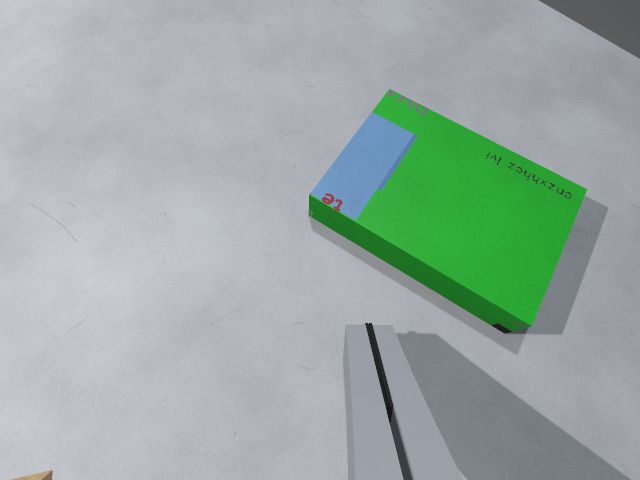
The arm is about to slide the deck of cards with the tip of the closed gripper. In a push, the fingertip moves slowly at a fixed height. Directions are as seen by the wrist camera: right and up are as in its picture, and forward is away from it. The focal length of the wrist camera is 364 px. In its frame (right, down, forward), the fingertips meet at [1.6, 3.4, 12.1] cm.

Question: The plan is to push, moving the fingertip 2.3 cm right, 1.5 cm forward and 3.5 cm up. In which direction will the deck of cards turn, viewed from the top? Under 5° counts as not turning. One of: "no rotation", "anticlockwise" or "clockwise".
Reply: no rotation
